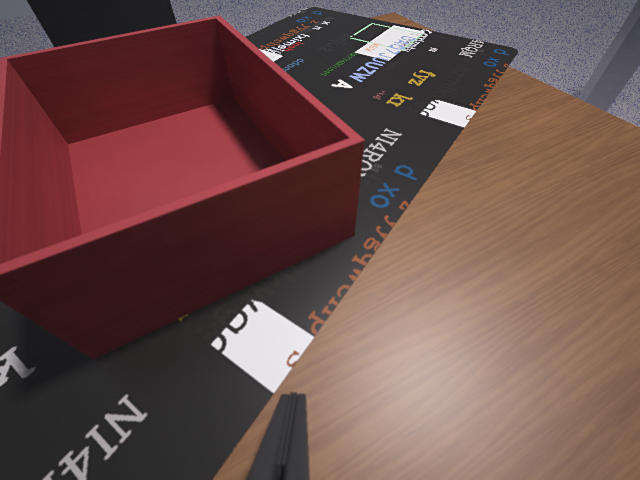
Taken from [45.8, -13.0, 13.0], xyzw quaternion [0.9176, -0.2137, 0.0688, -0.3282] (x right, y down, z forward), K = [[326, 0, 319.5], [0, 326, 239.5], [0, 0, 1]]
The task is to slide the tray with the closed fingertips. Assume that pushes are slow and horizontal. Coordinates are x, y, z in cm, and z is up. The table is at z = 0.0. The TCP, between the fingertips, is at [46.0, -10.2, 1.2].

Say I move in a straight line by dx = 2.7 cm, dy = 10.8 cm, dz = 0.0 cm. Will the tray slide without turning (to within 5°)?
No.

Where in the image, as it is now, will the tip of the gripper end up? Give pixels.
[261, 184]

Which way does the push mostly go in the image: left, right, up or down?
up

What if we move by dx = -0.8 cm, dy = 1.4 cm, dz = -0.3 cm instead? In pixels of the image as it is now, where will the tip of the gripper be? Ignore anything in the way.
[258, 381]

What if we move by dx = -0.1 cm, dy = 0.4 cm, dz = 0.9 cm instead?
[284, 387]

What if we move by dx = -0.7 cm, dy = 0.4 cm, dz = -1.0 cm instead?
[274, 410]

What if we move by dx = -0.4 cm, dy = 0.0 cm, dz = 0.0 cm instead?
[283, 412]

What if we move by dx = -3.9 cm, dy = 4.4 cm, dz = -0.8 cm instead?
[158, 348]
